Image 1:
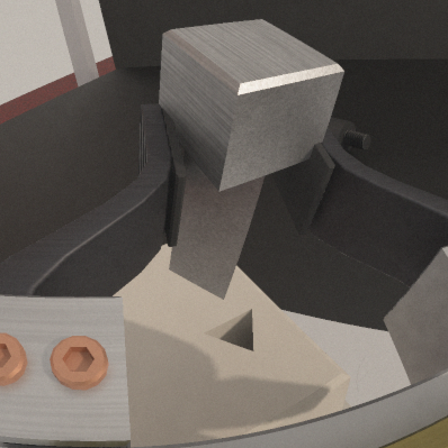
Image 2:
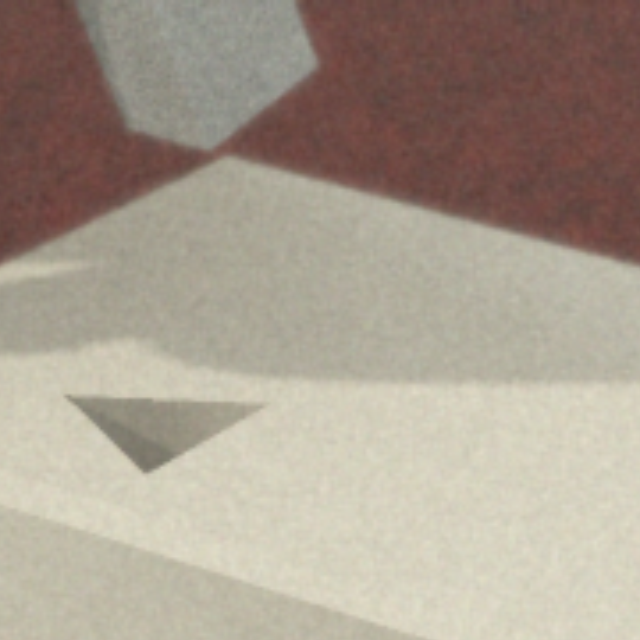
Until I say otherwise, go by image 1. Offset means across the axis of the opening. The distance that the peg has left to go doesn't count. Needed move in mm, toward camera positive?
1 mm

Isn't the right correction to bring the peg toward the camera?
Yes

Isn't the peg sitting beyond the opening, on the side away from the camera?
Yes

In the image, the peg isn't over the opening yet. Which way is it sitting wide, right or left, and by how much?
Left, 6 mm

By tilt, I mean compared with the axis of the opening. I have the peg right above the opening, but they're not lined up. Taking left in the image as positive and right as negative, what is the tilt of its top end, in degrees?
-15°

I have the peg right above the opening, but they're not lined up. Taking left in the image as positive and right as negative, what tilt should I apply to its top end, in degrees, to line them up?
15°

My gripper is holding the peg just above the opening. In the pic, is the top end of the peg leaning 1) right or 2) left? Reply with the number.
1

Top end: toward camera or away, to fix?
away

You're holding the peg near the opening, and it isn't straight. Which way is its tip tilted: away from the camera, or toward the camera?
away

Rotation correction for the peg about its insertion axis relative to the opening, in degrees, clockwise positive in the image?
+2
